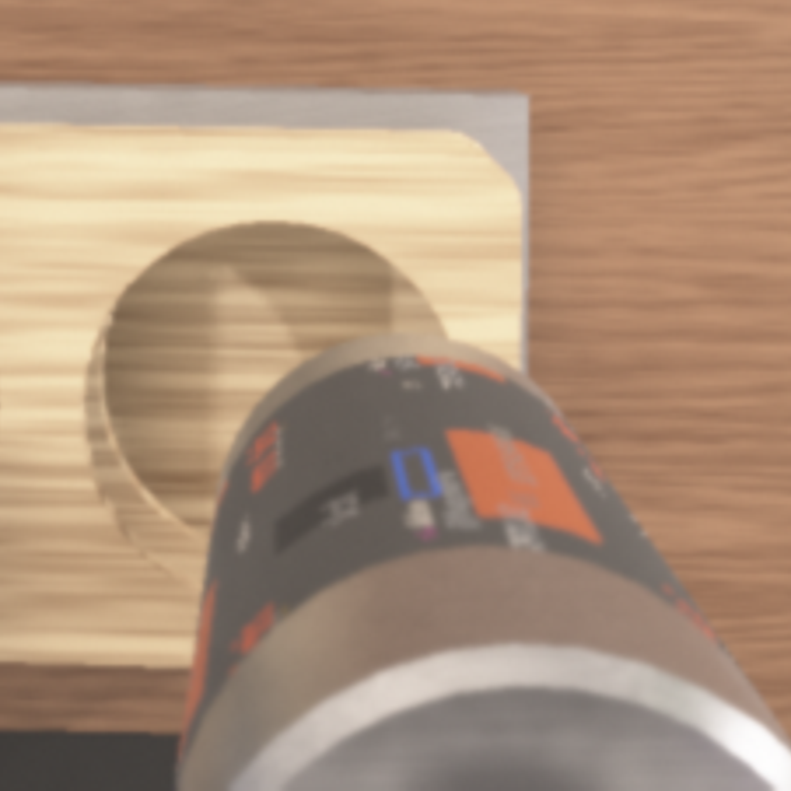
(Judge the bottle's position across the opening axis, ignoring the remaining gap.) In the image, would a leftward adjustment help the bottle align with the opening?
Yes
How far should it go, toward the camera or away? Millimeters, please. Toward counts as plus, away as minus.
+6.5 mm
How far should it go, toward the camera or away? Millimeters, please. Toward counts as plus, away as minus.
+6.5 mm
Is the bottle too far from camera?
Yes
